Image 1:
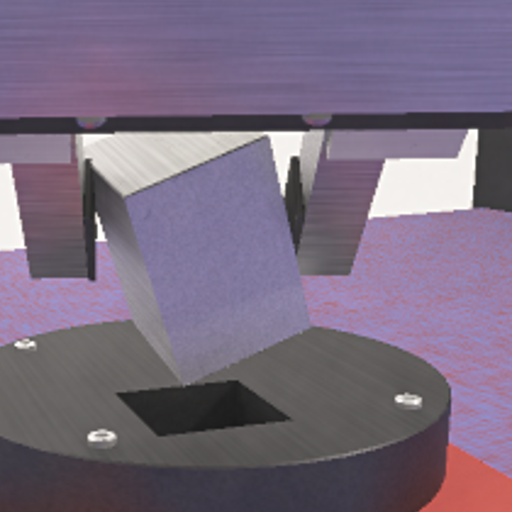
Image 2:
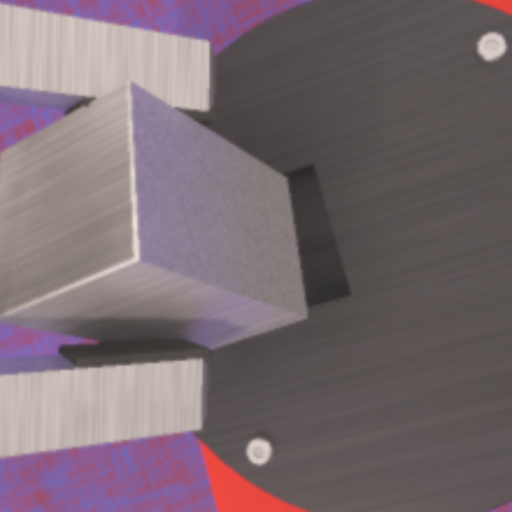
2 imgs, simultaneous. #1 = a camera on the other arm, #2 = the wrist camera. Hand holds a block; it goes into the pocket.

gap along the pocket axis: 17 mm
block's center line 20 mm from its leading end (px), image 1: [195, 243]
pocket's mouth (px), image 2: [269, 248]
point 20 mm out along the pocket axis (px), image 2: [237, 249]
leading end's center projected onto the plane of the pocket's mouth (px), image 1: [218, 407]

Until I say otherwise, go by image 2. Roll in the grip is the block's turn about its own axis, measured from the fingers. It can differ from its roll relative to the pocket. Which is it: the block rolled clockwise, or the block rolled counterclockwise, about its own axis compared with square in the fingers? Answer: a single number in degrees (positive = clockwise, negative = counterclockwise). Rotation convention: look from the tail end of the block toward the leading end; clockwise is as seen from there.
-21
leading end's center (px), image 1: [219, 326]
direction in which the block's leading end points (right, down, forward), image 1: [0.27, 0.79, 0.56]
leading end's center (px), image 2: [237, 268]

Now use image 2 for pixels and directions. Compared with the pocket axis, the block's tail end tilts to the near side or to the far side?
far side

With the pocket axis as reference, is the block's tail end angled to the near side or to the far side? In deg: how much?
17° to the far side

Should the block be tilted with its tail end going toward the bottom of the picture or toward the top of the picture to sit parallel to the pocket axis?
down

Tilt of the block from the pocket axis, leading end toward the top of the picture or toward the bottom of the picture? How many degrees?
17° down
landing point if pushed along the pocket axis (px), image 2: [264, 265]
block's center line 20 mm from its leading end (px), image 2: [165, 240]
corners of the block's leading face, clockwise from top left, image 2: [176, 226], [288, 178], [309, 318], [185, 358]
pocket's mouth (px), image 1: [200, 406]
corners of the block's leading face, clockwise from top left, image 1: [134, 325], [249, 272], [311, 328], [184, 387]

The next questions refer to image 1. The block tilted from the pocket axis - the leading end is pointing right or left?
right
